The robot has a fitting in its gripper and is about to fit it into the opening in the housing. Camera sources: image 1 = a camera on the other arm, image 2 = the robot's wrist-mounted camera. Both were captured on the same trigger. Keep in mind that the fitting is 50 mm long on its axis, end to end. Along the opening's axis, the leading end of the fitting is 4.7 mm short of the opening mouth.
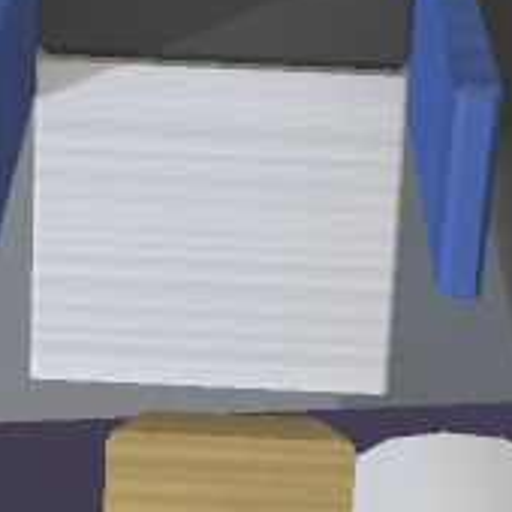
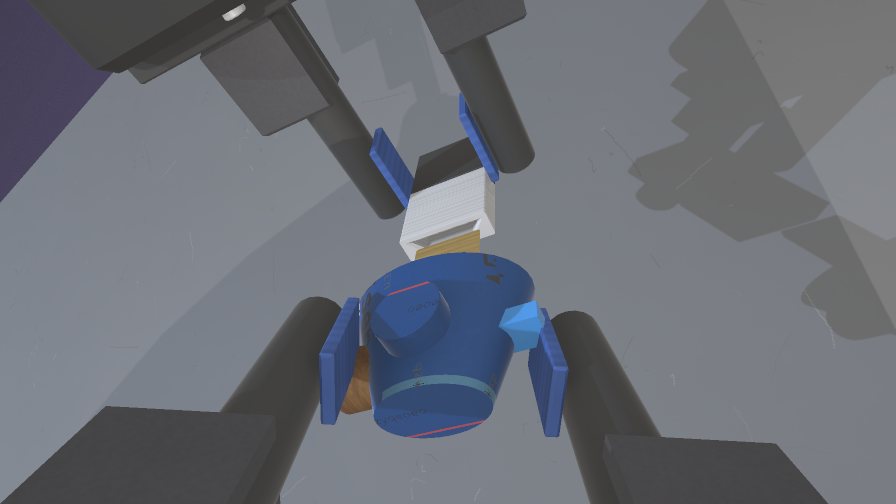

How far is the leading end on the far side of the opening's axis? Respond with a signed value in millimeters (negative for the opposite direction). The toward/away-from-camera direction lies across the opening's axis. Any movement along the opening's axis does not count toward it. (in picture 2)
-1.9

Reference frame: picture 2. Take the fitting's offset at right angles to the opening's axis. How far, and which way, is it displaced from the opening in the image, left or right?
1.0 mm right

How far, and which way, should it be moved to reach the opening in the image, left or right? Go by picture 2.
1.0 mm left

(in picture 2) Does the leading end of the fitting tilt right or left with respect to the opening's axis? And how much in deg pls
0°
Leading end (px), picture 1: [232, 425]
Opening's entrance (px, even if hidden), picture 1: [209, 355]
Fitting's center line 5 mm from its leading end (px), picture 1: [229, 487]
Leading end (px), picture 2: [449, 243]
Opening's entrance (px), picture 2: [446, 237]
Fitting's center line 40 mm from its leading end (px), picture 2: [436, 369]
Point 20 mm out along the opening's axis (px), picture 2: [440, 289]
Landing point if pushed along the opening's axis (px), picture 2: [451, 232]
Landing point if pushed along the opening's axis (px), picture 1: [235, 366]
